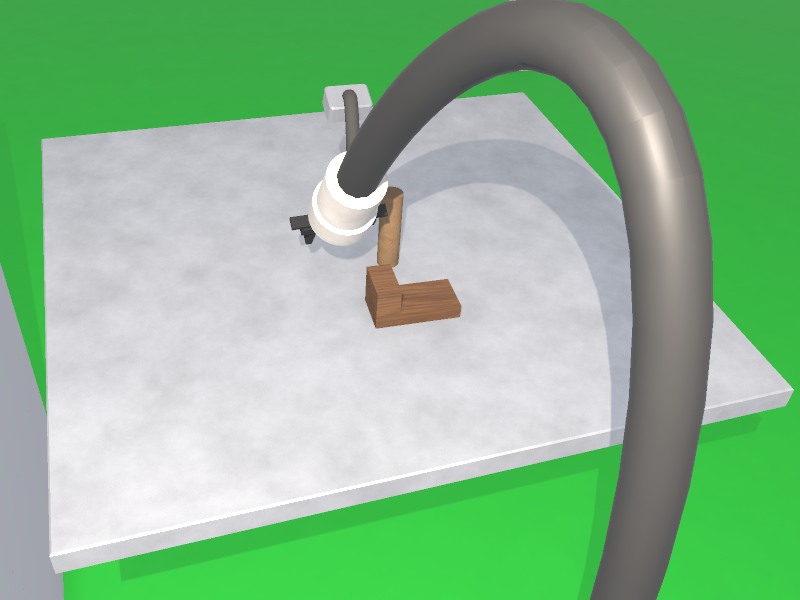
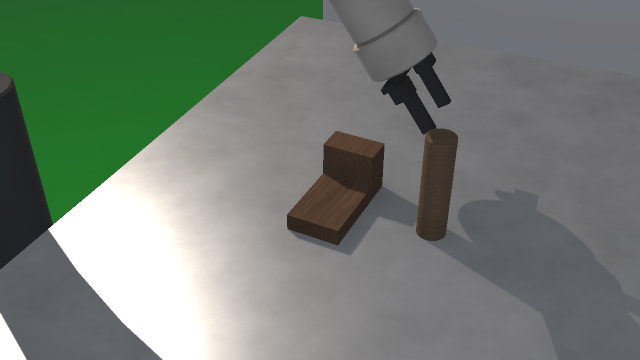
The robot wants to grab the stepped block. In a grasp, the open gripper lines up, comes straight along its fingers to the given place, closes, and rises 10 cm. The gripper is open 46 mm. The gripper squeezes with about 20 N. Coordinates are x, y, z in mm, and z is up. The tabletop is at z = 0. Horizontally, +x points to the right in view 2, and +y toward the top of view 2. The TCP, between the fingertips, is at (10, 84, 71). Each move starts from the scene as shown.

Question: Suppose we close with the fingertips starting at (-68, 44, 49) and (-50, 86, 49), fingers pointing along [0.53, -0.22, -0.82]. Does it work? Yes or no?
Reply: Yes

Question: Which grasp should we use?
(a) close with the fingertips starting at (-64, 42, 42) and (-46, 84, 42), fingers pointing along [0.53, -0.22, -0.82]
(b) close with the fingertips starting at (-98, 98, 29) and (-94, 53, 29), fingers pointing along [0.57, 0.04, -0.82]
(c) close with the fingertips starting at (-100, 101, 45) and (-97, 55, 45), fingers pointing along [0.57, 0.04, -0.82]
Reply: (a)

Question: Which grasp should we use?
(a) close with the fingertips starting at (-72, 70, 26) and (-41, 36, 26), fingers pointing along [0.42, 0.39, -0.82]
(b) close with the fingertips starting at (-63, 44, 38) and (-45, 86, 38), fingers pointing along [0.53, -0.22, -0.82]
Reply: (b)

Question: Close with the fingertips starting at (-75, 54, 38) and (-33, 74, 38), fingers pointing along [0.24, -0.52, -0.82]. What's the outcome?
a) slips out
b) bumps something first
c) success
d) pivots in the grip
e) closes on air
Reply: b

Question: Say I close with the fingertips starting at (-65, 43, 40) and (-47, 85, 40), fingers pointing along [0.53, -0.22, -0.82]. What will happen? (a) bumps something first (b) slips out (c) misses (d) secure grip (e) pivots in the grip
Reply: d

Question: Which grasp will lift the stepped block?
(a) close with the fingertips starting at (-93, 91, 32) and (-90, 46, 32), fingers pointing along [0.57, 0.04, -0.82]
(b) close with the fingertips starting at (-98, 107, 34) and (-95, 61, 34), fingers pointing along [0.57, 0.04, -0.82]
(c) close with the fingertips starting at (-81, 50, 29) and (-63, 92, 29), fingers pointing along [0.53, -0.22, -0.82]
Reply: (c)

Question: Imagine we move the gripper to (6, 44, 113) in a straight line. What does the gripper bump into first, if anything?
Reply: Nothing

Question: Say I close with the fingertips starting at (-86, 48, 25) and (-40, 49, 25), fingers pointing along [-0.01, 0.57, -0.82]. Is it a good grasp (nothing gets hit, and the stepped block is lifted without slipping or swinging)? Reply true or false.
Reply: false
